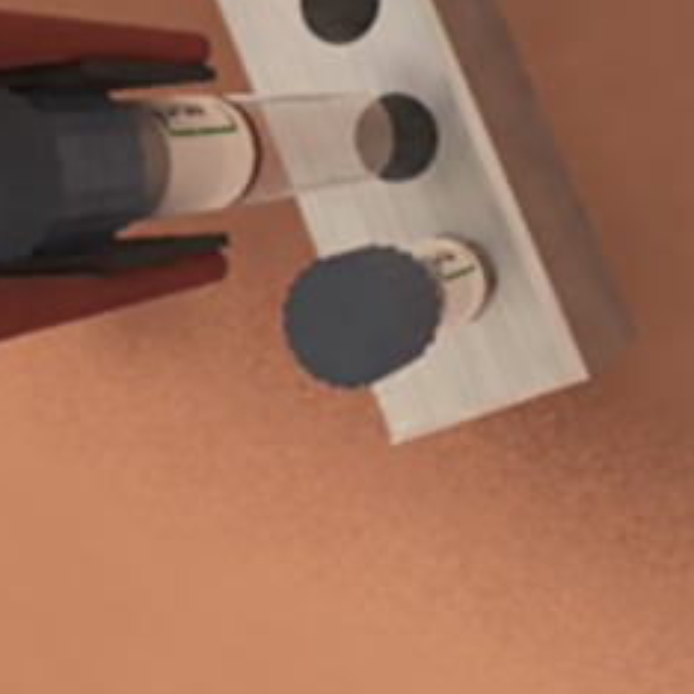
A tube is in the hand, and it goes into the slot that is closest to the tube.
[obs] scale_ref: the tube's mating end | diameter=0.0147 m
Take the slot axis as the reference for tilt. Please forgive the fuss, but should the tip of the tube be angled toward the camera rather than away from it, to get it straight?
No

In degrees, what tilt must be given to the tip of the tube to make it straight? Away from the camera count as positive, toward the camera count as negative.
+4°
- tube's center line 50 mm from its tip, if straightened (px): (188, 151)
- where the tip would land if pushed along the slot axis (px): (388, 134)
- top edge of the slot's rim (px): (392, 92)

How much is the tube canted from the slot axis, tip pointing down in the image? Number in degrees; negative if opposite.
-1

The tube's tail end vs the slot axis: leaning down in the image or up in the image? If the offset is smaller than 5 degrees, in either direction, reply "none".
none
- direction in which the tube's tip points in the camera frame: [0.51, -0.10, 0.86]
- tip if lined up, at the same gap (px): (361, 141)
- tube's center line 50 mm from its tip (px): (166, 157)

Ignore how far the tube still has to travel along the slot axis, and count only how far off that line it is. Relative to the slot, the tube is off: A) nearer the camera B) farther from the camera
B
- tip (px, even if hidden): (354, 137)
